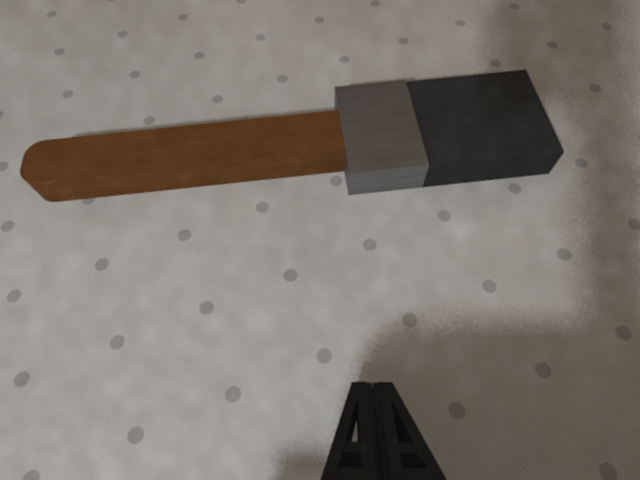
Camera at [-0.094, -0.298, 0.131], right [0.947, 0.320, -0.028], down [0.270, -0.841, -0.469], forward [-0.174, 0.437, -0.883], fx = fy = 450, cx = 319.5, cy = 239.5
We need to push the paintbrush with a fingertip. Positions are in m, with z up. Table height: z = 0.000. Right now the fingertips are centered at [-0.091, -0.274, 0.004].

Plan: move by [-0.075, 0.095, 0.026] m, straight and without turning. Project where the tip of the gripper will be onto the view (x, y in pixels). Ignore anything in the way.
[240, 28]

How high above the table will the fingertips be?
0.031 m

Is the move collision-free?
Yes
